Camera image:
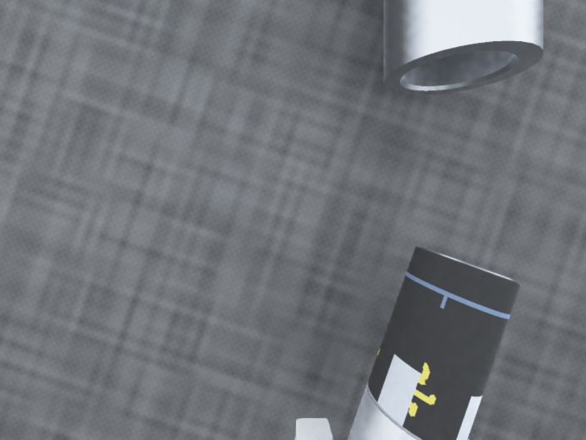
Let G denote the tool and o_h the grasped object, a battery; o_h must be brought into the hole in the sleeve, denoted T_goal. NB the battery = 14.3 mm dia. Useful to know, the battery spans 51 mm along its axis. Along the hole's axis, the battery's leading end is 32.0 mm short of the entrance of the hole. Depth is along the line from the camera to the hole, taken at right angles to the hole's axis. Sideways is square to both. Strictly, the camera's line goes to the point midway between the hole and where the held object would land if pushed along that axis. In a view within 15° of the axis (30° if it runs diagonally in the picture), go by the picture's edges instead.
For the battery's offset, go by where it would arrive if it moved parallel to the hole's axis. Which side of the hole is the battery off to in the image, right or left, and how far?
Right, 1.4 mm

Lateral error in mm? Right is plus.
1.4 mm

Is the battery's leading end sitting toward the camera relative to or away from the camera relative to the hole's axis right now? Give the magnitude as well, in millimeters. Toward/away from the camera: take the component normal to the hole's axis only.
4.1 mm toward

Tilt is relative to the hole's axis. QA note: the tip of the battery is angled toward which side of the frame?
Right

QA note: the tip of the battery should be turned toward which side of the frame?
Left

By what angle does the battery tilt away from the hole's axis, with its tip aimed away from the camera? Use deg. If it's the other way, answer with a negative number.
12
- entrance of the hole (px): [453, 74]
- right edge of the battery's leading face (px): [520, 282]
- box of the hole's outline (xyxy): [404, 53, 512, 89]
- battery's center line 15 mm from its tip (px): [433, 350]
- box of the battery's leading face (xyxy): [416, 245, 521, 282]
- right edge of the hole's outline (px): [512, 63]
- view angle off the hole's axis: 71°
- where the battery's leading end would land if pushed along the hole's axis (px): [463, 63]
